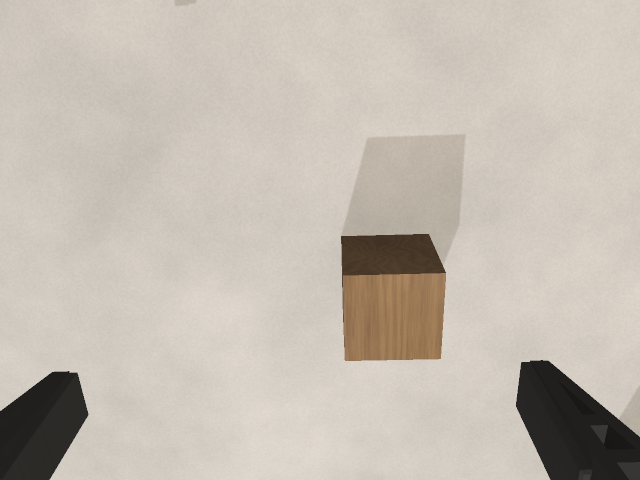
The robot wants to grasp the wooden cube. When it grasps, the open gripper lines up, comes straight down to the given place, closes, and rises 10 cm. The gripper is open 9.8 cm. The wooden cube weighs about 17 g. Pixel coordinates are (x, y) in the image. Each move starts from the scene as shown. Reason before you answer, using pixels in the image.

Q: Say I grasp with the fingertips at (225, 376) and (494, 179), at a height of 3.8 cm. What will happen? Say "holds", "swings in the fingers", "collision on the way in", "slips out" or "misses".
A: Way in: clear.
Between the pads: nothing. They close 0.7 cm short of it.
Answer: misses

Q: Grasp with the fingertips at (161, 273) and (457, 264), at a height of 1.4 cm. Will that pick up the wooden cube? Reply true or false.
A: Way in: clear.
The fingers overlap it by 1.7 cm from their tips.
Width at the pads: 3.1 cm
Once gripped, the pads press on it about 5° from head-on.
Weight: about 17 g
Center of mass: (388, 294), 1.2 cm horizontally from the middle of where it's gripped
The pads can hold that.
Answer: true

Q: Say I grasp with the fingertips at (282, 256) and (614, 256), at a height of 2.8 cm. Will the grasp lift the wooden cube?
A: Way in: clear.
The fingers overlap it by 0.3 cm from their tips.
They meet a corner or a slope.
That's too steep for friction to hold.
Answer: No.

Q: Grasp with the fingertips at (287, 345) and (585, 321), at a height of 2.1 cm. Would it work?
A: Way in: clear.
The fingers overlap it by 1.0 cm from their tips.
Width at the pads: 3.0 cm
Once gripped, the pads press on it about 5° from head-on.
Weight: about 17 g
Center of mass: (388, 294), 1.3 cm horizontally from the middle of where it's gripped
The pads can hold that.
Answer: Yes.

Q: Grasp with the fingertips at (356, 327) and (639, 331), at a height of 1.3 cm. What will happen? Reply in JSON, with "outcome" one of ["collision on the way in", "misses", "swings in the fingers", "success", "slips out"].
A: Way in: a finger hits the wooden cube at (357, 341).
Answer: {"outcome": "collision on the way in"}

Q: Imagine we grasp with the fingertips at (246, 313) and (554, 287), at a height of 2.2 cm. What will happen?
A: Way in: clear.
The fingers overlap it by 0.8 cm from their tips.
Width at the pads: 3.0 cm
Once gripped, the pads press on it head-on.
Weight: about 17 g
Center of mass: (388, 294), 0.2 cm horizontally from the middle of where it's gripped
The pads can hold that.
Answer: It's held firmly, and lifts cleanly.

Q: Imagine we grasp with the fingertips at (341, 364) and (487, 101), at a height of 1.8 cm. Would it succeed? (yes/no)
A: Way in: clear.
The fingers overlap it by 1.3 cm from their tips.
Width at the pads: 3.3 cm
Once gripped, the pads press on it about 10° from head-on.
Weight: about 17 g
Center of mass: (388, 294), 0.4 cm horizontally from the middle of where it's gripped
The pads can hold that.
Answer: yes

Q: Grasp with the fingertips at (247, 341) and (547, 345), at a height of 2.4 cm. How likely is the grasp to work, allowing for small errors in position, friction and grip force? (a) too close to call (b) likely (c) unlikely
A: Way in: clear.
The fingers overlap it by 0.6 cm from their tips.
Width at the pads: 3.0 cm
Once gripped, the pads press on it head-on.
Weight: about 17 g
Center of mass: (388, 294), 1.3 cm horizontally from the middle of where it's gripped
The pads can hold that.
Answer: b
